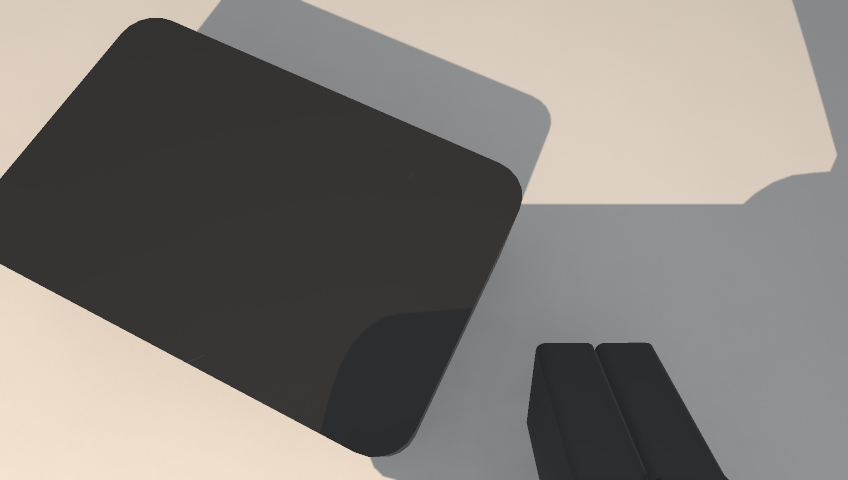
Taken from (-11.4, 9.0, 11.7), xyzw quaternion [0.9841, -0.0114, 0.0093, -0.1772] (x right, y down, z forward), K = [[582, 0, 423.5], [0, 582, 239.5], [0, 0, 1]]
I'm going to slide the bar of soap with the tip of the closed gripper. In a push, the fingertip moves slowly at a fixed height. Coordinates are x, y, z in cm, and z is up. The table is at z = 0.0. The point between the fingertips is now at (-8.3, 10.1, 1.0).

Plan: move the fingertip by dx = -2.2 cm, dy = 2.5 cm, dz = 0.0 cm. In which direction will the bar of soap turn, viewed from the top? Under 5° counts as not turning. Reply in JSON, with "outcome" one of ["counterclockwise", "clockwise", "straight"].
{"outcome": "counterclockwise"}

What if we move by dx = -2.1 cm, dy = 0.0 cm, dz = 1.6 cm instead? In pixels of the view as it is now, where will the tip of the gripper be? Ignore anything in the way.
(477, 376)
